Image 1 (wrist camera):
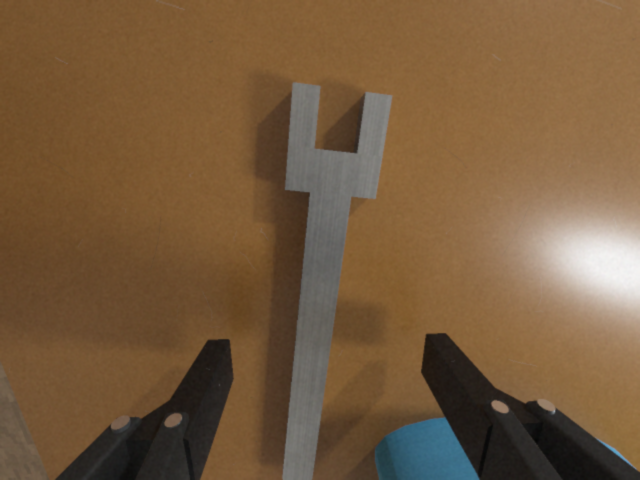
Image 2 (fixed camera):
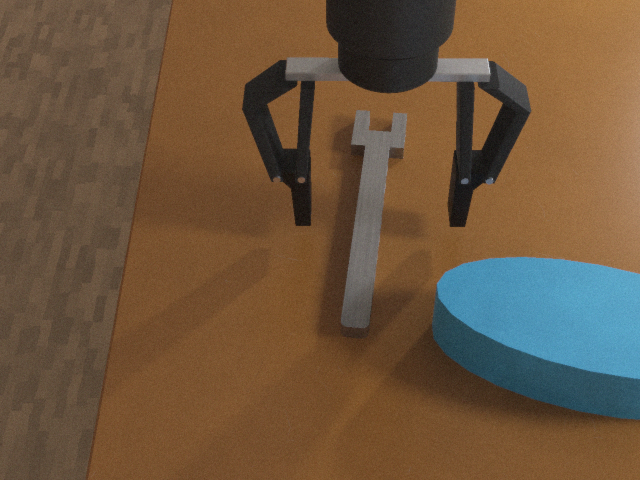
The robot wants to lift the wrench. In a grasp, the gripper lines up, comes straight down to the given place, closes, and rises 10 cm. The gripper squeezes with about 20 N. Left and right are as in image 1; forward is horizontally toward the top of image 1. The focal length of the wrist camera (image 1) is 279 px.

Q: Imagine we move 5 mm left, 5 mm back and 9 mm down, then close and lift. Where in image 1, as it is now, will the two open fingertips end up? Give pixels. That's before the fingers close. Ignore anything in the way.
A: [227, 356] and [406, 351]

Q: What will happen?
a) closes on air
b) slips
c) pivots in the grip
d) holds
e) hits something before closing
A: d
